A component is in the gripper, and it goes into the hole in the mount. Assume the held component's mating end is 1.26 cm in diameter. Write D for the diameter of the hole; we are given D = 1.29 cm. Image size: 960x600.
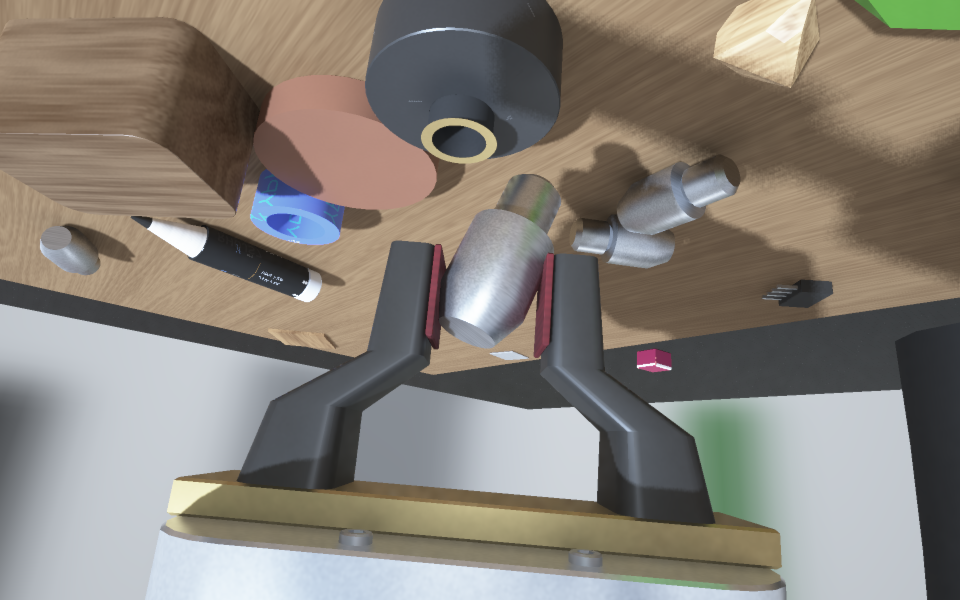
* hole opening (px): [459, 142]
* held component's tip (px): [537, 187]
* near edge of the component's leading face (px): [540, 175]
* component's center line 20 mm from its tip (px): [501, 260]
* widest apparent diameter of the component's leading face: 40 px
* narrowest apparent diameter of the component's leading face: 23 px
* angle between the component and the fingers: 22°
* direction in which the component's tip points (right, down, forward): [0.41, -0.83, 0.38]
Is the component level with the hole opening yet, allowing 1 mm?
no
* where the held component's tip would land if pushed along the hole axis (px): [540, 137]
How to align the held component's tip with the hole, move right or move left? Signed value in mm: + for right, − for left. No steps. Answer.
-18.6
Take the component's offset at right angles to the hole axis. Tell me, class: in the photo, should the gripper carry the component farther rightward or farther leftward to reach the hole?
It should carry it farther leftward.
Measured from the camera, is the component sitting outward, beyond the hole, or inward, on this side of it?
Inward
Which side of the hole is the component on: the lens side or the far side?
the lens side
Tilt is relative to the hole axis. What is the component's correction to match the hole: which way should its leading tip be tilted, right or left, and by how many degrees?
Left, 19 degrees
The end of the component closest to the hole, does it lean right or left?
It leans right.
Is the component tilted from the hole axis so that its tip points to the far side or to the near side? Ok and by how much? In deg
6° to the far side
